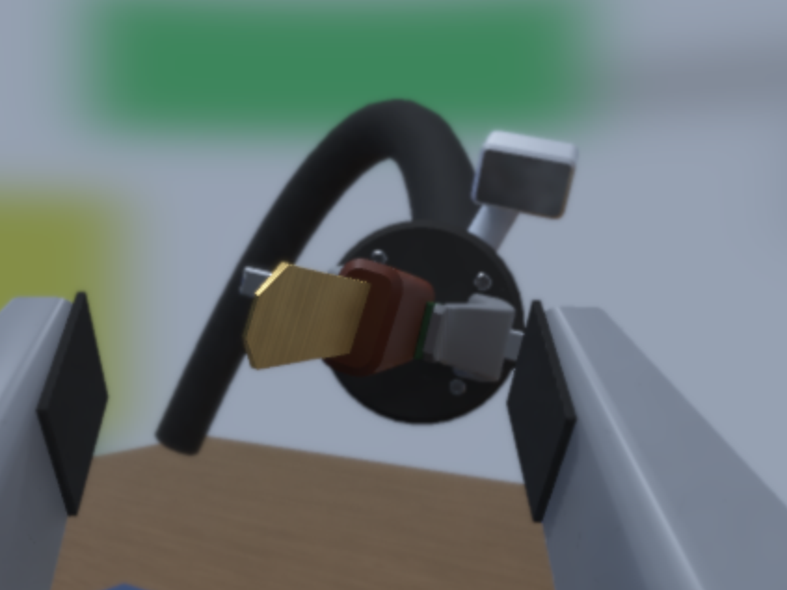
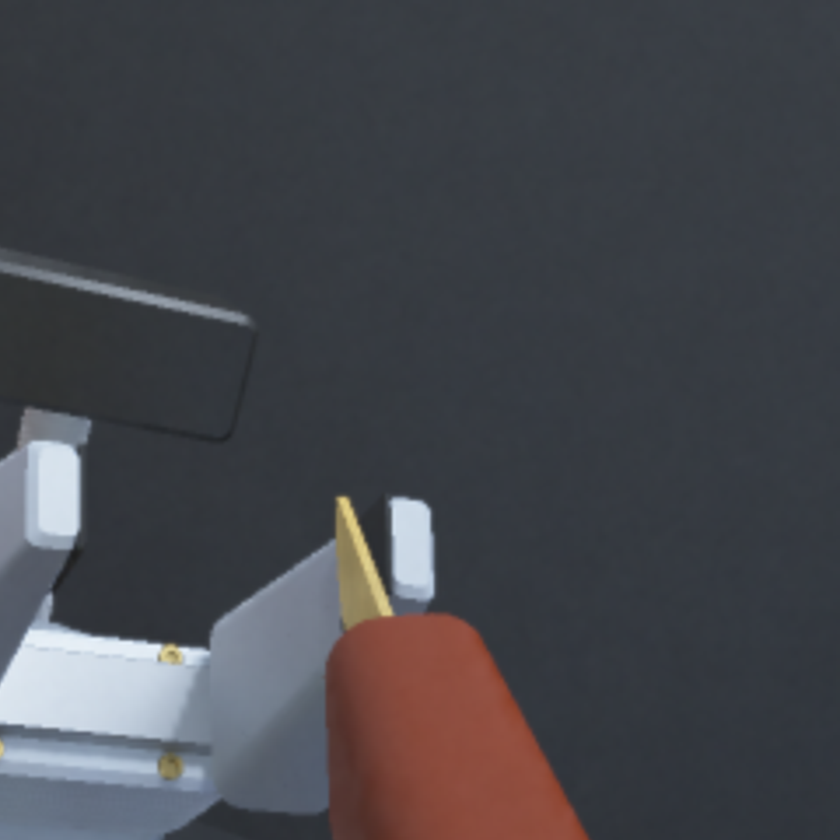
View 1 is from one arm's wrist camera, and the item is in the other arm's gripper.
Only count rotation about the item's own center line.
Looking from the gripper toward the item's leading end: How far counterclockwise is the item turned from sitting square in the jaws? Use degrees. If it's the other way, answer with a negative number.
+4.2
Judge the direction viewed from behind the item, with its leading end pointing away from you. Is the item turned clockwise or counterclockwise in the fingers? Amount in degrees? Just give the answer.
Counterclockwise, 4.2 deg
